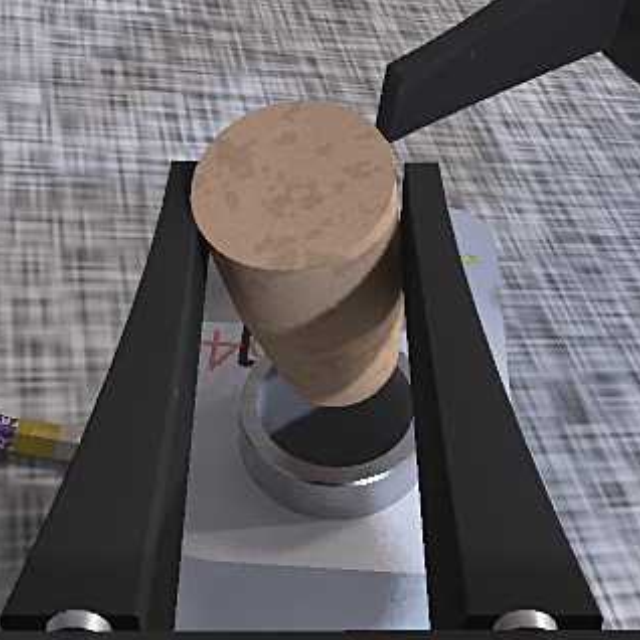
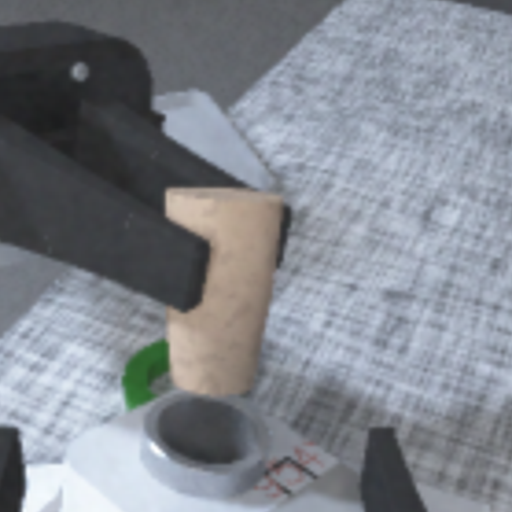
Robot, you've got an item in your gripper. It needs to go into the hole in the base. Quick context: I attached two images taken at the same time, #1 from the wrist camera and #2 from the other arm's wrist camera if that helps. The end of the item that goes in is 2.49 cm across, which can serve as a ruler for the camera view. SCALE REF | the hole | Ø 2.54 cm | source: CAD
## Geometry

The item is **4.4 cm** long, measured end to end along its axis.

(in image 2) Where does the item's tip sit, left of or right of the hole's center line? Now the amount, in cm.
Left, 0.13 cm

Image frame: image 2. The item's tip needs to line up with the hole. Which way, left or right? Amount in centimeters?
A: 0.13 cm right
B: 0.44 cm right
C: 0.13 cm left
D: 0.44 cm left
A

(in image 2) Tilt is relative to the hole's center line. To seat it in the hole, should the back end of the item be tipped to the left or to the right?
right

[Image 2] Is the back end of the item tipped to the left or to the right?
left

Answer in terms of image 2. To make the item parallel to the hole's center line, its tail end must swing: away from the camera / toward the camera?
Toward
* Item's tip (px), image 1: [337, 347]
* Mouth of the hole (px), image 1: [335, 400]
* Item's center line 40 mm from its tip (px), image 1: [296, 197]
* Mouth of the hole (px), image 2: [208, 429]
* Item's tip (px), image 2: [212, 381]
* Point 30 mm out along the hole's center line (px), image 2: [229, 325]
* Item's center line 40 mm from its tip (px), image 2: [223, 211]
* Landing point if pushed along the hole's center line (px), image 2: [203, 427]
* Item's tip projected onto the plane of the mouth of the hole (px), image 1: [335, 407]
